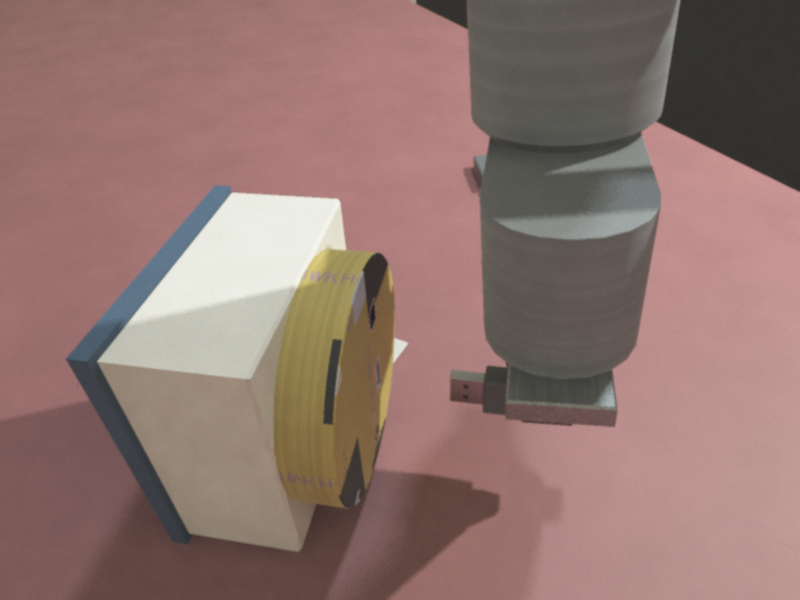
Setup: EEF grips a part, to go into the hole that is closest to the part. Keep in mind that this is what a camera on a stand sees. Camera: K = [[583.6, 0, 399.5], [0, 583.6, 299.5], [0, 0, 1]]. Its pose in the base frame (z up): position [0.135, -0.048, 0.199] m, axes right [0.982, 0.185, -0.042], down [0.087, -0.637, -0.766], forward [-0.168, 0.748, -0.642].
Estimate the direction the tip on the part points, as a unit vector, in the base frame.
[-1.00, 0.00, 0.00]
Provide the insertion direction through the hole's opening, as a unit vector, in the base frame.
[-1.00, 0.00, 0.00]
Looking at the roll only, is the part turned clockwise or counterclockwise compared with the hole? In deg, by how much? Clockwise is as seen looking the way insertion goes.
Clockwise, 1.7°
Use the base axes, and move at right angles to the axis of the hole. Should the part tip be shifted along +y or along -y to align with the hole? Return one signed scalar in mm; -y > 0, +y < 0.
-1.2
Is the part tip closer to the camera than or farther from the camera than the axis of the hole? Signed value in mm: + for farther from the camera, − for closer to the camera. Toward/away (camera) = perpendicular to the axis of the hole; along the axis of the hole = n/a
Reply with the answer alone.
-0.9
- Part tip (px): (450, 385)
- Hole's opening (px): (378, 375)
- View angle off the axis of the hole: 78.9°
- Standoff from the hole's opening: 26.9 mm
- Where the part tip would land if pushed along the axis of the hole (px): (377, 377)
